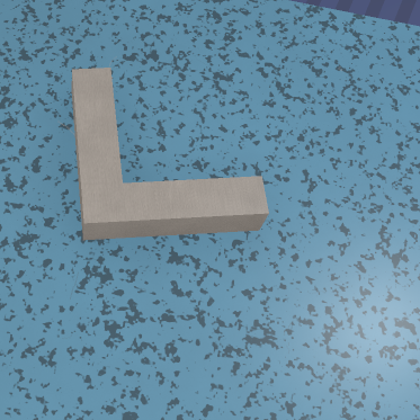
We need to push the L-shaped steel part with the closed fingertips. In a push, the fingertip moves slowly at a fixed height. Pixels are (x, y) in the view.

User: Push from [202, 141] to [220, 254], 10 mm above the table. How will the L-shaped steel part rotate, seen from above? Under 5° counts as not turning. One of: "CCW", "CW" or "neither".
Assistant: CW
